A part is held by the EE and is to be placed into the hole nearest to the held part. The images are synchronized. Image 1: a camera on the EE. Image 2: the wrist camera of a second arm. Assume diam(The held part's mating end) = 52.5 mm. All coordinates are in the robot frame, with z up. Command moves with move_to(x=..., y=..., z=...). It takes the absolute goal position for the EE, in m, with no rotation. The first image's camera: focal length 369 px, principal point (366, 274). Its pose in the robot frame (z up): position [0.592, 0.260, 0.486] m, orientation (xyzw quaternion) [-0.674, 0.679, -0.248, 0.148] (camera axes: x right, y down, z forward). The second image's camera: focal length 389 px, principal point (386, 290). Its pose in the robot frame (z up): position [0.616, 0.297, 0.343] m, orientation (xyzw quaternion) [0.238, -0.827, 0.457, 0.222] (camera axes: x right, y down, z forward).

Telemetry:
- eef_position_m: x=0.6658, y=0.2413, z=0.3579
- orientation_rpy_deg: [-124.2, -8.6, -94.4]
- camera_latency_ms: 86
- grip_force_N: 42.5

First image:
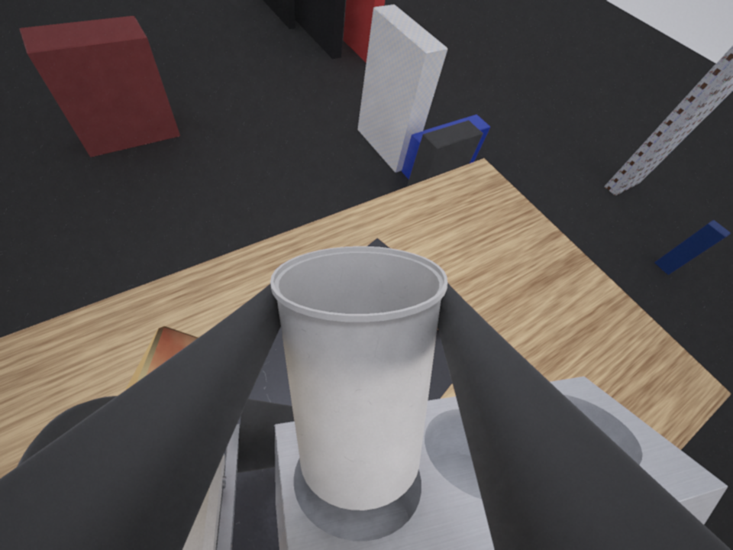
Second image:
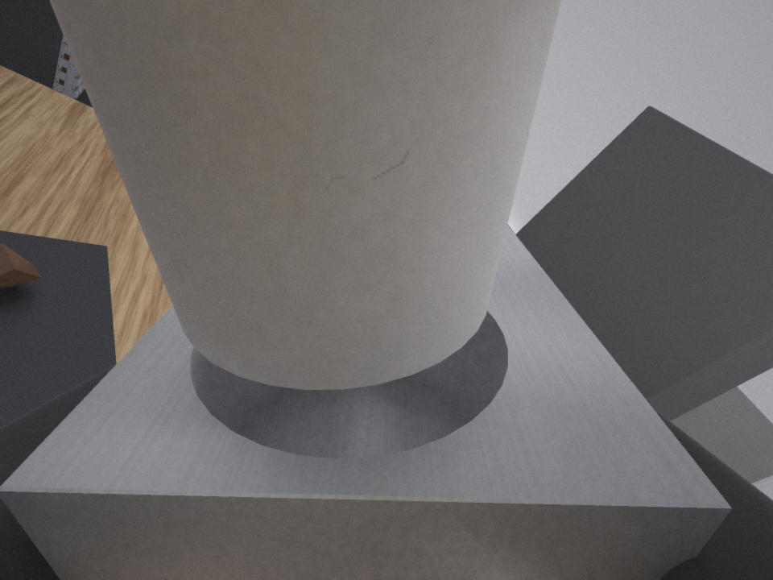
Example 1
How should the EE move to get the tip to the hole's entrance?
move_to(x=0.6576, y=0.2417, z=0.3508)
